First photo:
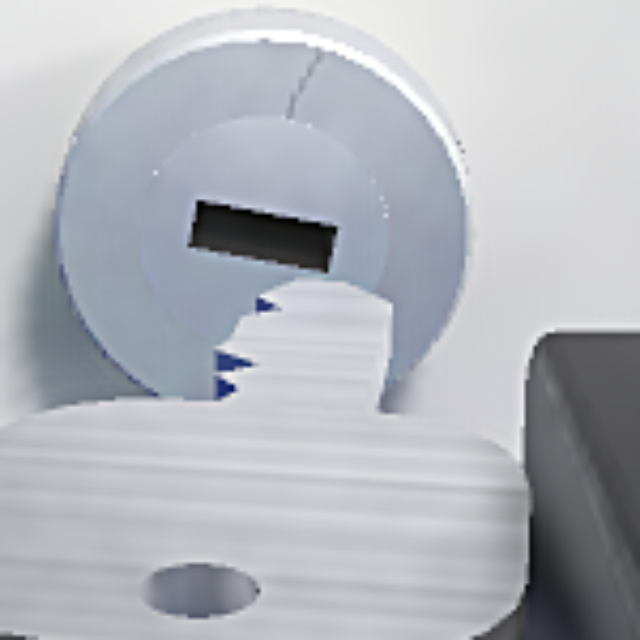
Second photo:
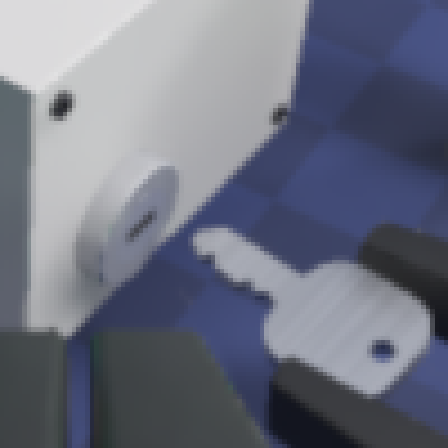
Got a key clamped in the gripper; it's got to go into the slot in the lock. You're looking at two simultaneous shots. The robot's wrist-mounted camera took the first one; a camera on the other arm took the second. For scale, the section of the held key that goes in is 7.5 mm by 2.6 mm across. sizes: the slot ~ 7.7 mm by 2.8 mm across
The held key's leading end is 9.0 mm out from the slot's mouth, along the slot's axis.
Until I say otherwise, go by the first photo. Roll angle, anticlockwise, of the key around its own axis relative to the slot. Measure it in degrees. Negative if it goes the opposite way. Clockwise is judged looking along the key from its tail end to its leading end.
11

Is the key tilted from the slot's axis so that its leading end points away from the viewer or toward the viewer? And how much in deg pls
Away, 4°

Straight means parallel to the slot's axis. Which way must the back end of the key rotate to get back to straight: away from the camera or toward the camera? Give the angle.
Away from the camera, 4°

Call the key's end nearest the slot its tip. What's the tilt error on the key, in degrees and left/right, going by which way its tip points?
7° right

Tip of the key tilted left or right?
Right

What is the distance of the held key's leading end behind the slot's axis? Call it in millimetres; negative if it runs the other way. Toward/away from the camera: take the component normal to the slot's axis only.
0.2

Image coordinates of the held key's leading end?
[320, 305]

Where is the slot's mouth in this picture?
[263, 236]

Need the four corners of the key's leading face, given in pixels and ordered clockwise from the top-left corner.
[298, 279], [343, 281], [342, 330], [297, 328]

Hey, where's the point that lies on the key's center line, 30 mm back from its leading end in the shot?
[225, 566]

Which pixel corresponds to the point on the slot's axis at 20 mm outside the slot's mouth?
[254, 393]

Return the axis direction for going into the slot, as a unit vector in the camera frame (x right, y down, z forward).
[0.04, -0.30, 0.95]

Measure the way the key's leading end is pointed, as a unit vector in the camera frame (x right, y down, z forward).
[0.16, -0.23, 0.96]

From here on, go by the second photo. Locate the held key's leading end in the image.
[198, 239]

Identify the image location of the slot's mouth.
[141, 225]

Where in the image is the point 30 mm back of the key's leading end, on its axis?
[350, 337]

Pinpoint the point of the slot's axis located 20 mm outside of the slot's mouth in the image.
[246, 283]

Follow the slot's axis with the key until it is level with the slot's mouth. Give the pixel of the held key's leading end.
[151, 214]

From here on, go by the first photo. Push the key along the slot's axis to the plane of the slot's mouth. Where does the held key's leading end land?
[319, 241]
